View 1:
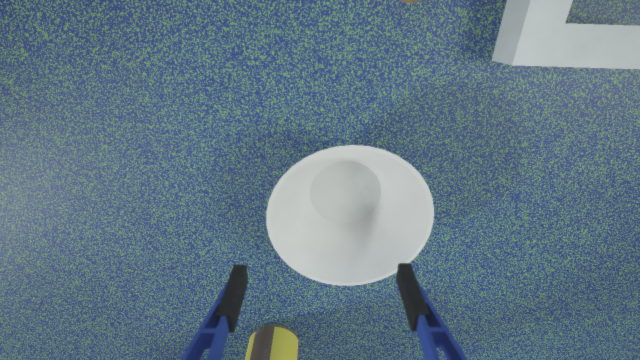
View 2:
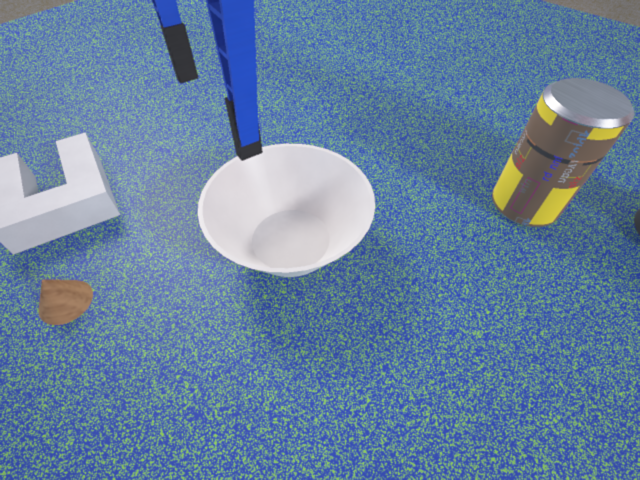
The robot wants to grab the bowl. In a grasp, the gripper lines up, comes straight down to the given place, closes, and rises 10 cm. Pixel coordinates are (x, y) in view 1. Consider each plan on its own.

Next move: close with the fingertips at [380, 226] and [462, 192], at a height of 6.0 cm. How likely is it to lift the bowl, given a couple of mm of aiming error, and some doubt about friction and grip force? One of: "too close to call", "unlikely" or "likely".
unlikely

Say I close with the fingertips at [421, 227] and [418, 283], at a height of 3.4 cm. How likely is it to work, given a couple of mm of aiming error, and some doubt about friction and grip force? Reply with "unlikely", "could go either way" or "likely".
unlikely
